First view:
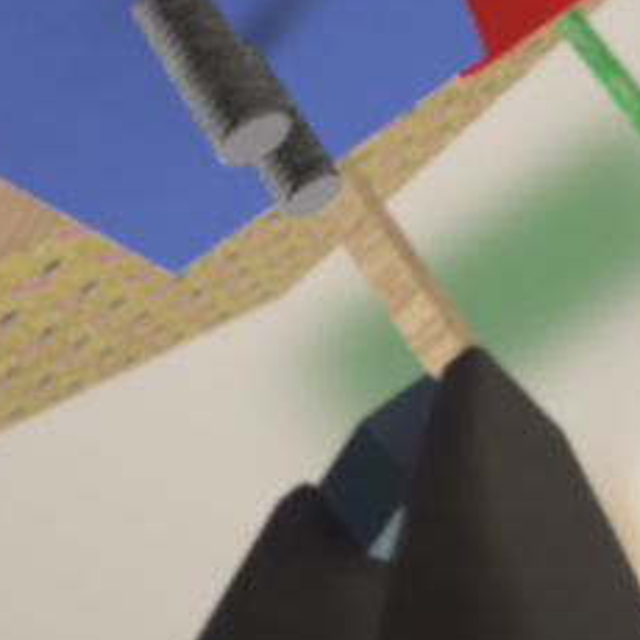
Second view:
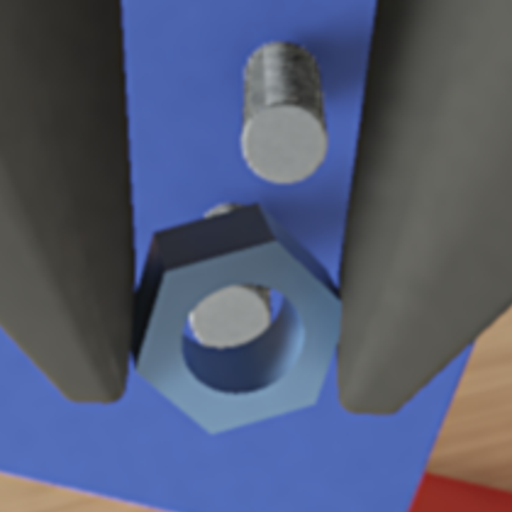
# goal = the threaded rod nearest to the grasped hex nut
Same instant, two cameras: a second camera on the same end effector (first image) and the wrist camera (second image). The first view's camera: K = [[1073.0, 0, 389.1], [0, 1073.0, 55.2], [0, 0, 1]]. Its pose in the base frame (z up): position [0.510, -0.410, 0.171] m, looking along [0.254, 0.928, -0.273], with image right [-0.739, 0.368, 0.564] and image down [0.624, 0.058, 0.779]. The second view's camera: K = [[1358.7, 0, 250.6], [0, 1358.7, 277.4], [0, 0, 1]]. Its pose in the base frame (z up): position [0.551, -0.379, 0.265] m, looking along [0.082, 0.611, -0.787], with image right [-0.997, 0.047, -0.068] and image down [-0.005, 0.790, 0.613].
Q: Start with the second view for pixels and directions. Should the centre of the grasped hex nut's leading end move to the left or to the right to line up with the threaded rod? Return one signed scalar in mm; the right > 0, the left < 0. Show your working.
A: Leading end at (226, 295), threaded rod at (285, 144)
Gap along the axis ≈ 36.2 mm
Pushed straight on, it lands at (234, 152)
Its miss has a component of 50.8 px to the left
Scale that way ≈ 8.9 px/mm
Offset = 50.8 / 8.9 = 5.7 mm
Answer: 5.7

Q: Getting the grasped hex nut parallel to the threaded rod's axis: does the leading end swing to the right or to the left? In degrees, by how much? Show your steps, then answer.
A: Leading end at (226, 295)
10 mm back along its center line: (246, 348)
If it were straight, that would be at (222, 349)
The difference has a component of 23.1 px to the right
At about 12.21 px/mm, that's 23.1 / 12.21 = 1.9 mm
Its tail end leans asin(1.9 / 10) = 11° that way, so its leading end points to the left
Answer: right, 11°

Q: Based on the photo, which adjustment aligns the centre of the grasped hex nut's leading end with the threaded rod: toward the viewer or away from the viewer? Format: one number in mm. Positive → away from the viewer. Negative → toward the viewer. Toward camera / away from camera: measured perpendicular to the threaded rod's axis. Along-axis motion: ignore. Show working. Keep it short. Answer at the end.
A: The second view: leading end at (226, 295), threaded rod at (285, 144)
The first view: leading end at (383, 434), threaded rod at (255, 140)
Let g be the gap along the axis, d the offset away from the second view's camera, and s the offset to the right in the second view
s ≈ -5.7 mm
In the second view it looks 13.1 mm out along the axis: 0.34 g + 0.94 d + 0.05 s = 13.1
In the first view it looks 33.2 mm out along the axis: 0.88 g + 0.45 d - 0.18 s = 33.2
Solving: g = 35.9 mm, d = 1.2 mm
Answer: -1.2
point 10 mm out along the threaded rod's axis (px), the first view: (296, 205)
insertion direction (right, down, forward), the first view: [-0.52, -0.71, 0.48]
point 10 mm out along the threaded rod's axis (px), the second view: (286, 176)
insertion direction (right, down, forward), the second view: [0.01, -0.43, 0.90]
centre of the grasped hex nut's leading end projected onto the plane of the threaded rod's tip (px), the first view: (227, 172)
